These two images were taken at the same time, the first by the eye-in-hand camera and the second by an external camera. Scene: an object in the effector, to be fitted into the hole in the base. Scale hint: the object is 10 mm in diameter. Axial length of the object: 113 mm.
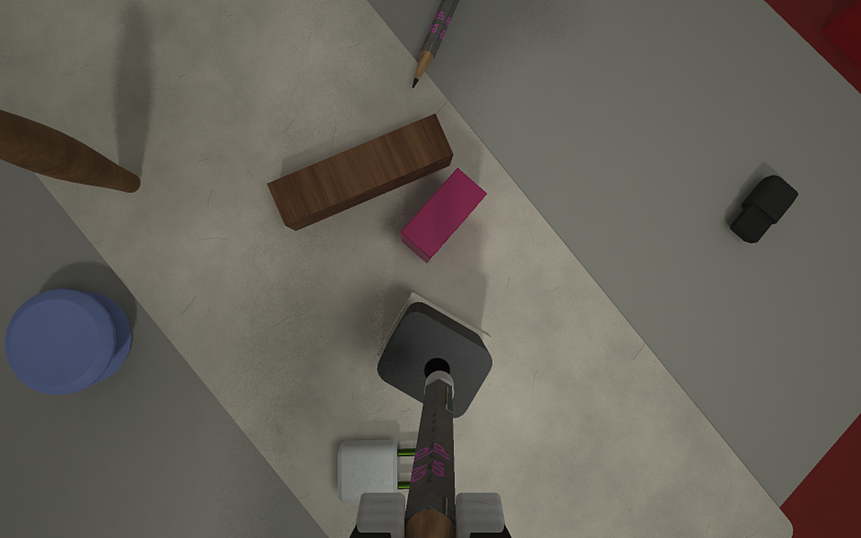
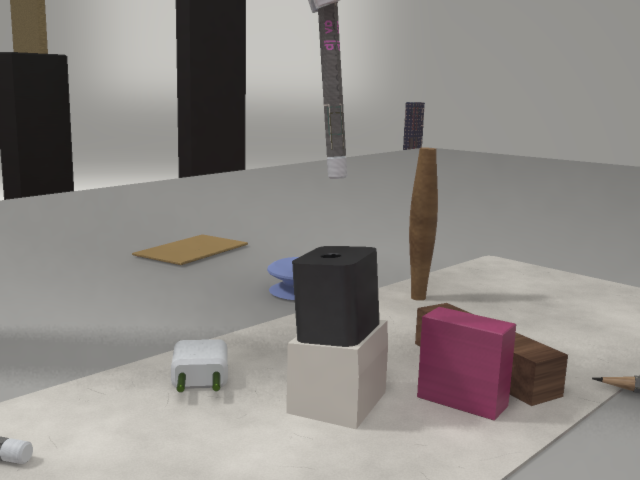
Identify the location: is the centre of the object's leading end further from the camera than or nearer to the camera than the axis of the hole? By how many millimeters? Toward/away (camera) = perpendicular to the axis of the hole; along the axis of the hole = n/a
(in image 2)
0 mm
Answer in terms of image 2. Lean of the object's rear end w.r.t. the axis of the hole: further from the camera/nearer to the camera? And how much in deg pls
2° further
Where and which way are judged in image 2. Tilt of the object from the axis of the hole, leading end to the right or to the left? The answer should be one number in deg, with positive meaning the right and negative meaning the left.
0
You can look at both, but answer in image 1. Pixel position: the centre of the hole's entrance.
(437, 370)
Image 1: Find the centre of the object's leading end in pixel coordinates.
(439, 383)
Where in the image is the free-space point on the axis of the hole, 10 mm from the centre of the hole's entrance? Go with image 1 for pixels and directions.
(437, 376)
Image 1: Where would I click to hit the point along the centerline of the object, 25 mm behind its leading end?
(438, 407)
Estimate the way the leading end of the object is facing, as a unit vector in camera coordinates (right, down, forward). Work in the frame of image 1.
[0.04, -0.04, 1.00]
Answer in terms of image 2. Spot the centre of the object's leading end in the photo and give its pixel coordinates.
(337, 178)
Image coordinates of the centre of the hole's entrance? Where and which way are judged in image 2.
(331, 255)
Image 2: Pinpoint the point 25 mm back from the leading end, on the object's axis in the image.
(334, 129)
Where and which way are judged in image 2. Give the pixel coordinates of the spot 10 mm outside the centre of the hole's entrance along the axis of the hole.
(330, 237)
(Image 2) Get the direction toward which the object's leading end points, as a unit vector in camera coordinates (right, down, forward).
[0.06, 0.99, 0.15]
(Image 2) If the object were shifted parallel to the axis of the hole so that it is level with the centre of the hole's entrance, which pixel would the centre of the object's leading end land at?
(341, 254)
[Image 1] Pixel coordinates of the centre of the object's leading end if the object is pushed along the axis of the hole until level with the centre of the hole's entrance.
(437, 358)
